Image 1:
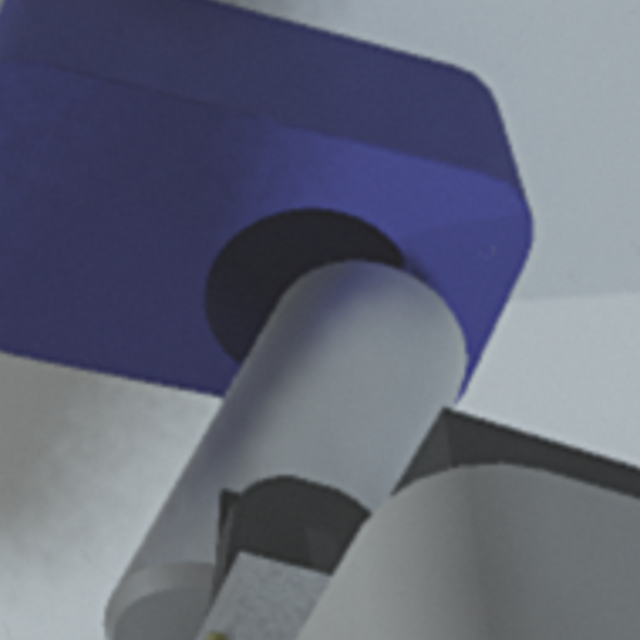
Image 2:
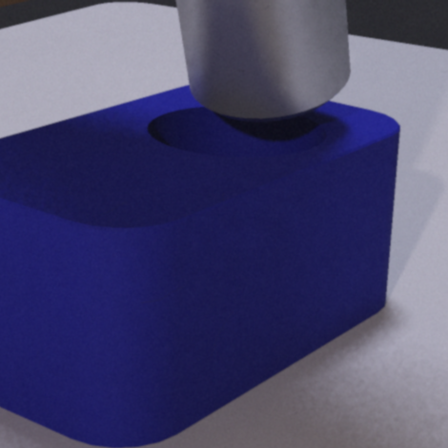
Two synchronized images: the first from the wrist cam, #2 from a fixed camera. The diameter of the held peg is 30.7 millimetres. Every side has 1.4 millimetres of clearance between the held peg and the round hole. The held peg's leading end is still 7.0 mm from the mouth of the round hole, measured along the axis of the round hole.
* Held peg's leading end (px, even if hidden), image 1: [370, 343]
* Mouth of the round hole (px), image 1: [309, 302]
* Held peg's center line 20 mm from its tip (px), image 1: [336, 418]
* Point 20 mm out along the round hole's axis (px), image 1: [313, 380]
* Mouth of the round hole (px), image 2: [236, 129]
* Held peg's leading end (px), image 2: [270, 84]
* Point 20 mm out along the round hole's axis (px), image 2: [240, 23]
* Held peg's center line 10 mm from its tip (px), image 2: [265, 37]
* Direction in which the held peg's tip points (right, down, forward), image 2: [0.10, 0.80, 0.59]
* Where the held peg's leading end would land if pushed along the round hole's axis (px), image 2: [269, 120]
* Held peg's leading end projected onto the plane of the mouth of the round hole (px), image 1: [367, 317]
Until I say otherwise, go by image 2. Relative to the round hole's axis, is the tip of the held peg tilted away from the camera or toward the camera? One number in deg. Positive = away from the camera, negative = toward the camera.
16
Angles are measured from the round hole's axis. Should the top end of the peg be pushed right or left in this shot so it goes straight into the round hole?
Right.
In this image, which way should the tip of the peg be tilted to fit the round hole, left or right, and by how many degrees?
Left, 8 degrees
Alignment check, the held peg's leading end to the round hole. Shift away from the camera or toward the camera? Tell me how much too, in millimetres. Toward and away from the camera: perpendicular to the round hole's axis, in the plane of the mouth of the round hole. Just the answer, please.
7.6 mm toward
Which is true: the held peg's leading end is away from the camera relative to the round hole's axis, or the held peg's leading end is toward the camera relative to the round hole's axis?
Away
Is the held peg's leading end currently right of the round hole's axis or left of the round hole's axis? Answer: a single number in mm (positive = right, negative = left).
6.0
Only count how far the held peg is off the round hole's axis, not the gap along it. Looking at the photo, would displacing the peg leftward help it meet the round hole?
Yes
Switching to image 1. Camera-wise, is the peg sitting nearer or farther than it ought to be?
farther
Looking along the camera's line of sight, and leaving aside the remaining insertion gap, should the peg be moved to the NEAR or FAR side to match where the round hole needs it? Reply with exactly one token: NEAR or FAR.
NEAR
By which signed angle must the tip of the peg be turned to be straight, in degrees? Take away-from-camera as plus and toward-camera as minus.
-4°
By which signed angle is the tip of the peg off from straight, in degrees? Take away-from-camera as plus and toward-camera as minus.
+4°
